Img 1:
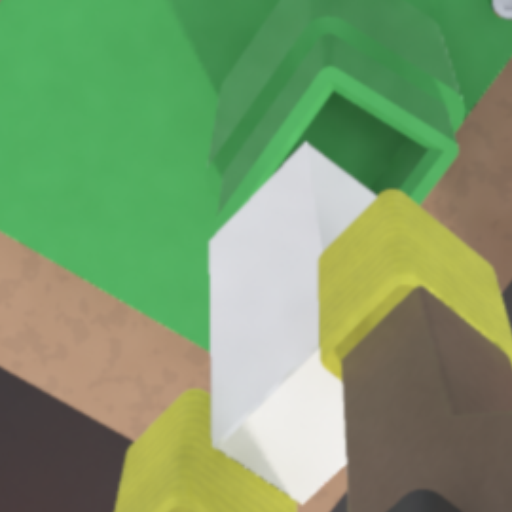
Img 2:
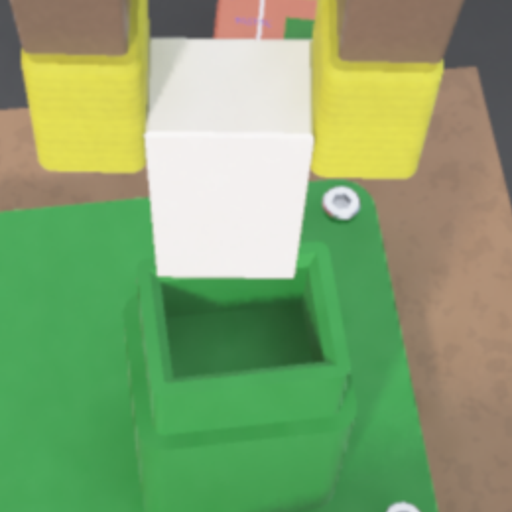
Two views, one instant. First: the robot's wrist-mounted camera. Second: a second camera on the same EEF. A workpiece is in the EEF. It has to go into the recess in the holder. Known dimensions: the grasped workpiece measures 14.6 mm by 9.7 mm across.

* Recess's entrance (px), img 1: (336, 185)
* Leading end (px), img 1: (292, 216)
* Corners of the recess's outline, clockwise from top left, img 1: (333, 93), (429, 153), (339, 274), (244, 217)
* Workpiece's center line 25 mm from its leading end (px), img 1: (313, 380)
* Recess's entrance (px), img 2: (242, 316)
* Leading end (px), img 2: (226, 236)
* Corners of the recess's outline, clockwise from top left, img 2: (160, 277), (308, 261), (325, 357), (172, 373)
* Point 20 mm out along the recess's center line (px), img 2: (249, 219)
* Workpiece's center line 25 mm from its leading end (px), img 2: (229, 115)
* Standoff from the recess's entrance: 9.8 mm
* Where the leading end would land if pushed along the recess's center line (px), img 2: (223, 282)
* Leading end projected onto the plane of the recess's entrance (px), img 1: (293, 174)

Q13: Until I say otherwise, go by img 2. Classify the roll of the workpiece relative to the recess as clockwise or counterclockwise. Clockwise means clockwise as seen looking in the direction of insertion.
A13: Clockwise

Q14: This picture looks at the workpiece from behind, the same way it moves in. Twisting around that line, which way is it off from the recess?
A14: Clockwise.

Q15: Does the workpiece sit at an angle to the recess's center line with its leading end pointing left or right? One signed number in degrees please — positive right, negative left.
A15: 0.6

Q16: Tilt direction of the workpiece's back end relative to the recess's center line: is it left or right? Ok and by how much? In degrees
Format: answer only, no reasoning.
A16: Left, 0.6 degrees

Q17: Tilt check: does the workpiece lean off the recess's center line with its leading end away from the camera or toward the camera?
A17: Away

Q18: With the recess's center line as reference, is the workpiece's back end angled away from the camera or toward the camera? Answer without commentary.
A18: Toward

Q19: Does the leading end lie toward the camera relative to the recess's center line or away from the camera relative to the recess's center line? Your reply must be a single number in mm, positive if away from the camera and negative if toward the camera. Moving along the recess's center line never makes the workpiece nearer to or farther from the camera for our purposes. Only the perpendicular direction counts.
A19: 4.3

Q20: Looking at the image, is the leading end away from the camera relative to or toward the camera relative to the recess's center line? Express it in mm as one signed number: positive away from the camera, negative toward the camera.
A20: 4.3

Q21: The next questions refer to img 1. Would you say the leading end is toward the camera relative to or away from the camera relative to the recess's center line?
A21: Toward

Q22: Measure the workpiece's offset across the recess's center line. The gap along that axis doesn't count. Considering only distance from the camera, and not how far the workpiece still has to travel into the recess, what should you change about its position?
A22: Move it farther from the camera
